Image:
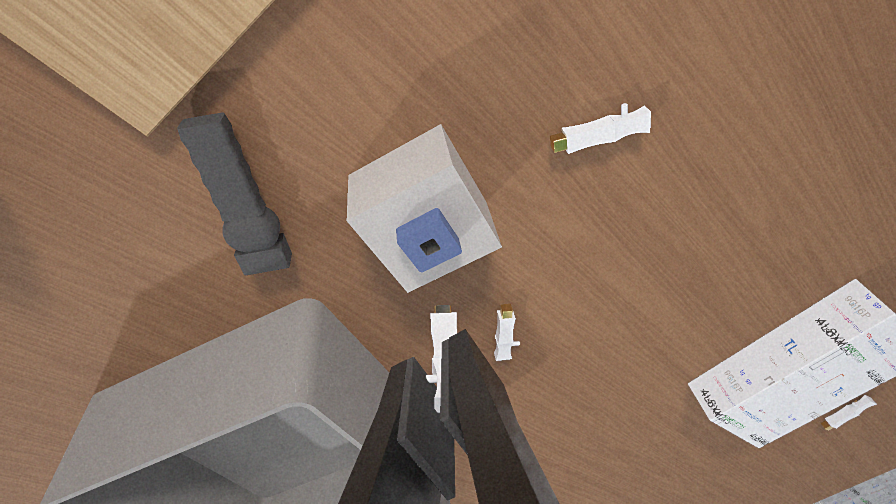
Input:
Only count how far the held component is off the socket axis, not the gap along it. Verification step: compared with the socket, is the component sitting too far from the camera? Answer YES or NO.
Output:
YES
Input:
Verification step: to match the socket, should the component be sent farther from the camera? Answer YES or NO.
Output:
NO
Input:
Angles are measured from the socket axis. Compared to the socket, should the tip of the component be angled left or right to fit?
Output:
Left.
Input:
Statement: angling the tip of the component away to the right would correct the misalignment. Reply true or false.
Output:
false
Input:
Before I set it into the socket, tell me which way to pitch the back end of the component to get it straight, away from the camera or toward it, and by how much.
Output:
Away from the camera by 7°
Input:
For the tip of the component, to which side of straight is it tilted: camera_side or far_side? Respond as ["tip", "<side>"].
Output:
["tip", "far_side"]
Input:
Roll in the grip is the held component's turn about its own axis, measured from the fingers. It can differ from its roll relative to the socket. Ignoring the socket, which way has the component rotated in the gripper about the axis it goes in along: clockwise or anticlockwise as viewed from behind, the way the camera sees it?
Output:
clockwise
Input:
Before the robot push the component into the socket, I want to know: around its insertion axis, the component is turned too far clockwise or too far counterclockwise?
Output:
Too far clockwise
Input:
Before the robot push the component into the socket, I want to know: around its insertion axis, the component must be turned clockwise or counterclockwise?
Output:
Counterclockwise
